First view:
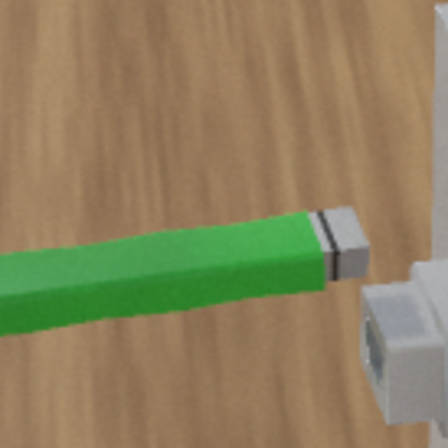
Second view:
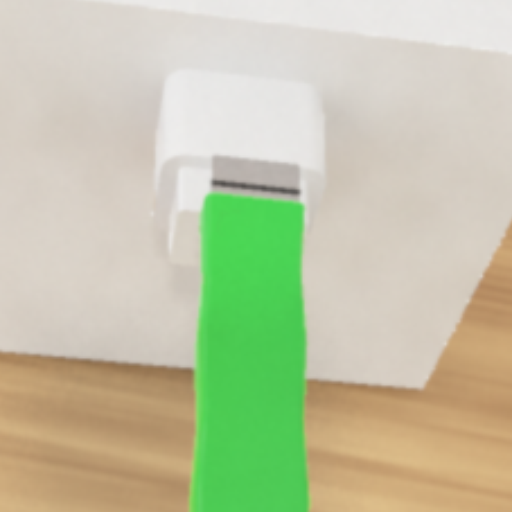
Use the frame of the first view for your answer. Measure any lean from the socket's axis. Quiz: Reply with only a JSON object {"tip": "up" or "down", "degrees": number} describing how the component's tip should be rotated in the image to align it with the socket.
{"tip": "down", "degrees": 2}
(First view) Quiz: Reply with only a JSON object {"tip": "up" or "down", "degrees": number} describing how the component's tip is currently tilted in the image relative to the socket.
{"tip": "up", "degrees": 2}
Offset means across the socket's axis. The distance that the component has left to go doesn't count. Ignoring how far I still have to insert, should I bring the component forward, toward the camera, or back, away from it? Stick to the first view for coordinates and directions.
I should bring it back.
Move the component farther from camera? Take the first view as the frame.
Yes
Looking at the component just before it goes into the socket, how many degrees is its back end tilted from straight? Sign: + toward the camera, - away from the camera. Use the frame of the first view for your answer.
-2°
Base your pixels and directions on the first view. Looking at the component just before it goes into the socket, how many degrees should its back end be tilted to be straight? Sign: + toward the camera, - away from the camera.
+2°
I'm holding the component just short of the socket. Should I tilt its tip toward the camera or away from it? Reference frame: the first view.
Away from the camera.
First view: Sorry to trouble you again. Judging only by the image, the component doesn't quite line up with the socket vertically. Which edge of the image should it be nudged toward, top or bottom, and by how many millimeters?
Bottom, 11.8 mm
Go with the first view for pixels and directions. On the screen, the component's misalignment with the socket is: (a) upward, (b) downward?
(a) upward
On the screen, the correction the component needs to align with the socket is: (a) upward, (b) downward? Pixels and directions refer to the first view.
(b) downward
